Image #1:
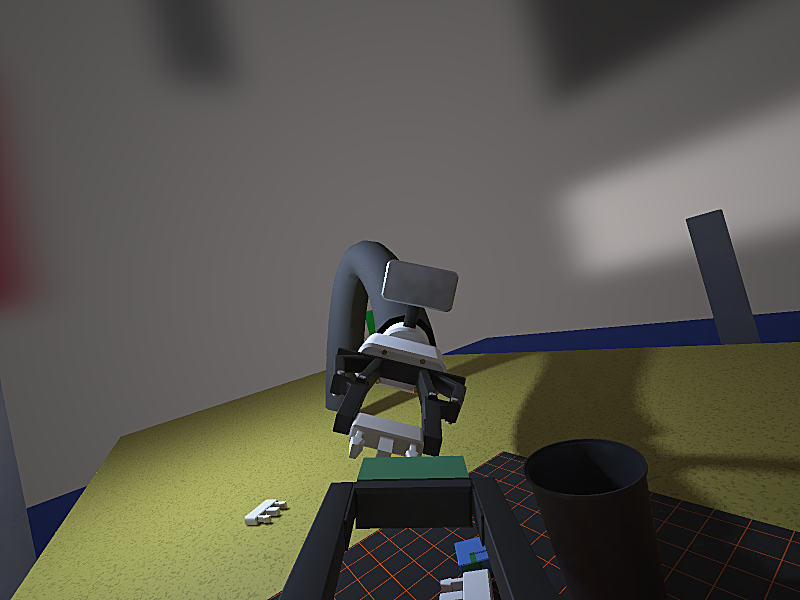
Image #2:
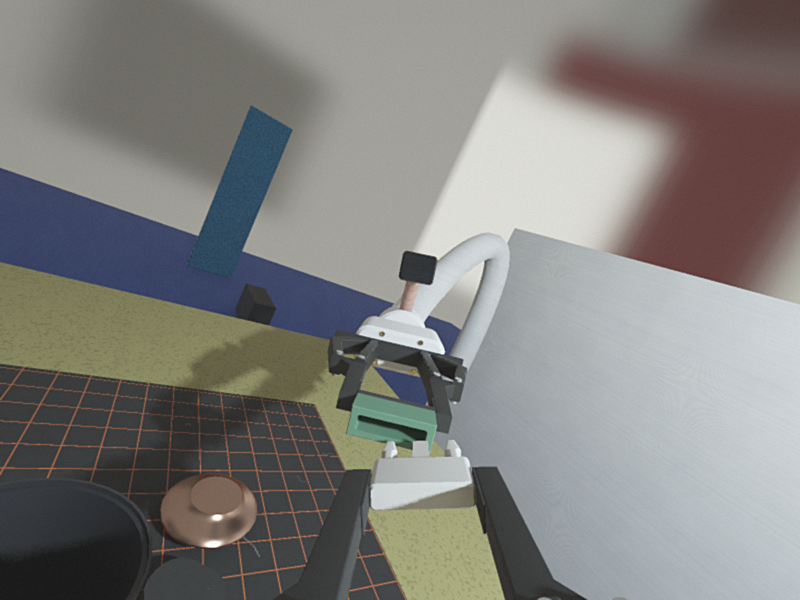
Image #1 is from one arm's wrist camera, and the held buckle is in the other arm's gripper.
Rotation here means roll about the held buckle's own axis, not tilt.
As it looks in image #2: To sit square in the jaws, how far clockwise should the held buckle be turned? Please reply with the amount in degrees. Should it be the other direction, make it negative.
0

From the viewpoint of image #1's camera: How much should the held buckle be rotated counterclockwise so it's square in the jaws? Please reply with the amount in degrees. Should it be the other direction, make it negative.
0

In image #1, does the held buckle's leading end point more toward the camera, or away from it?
toward
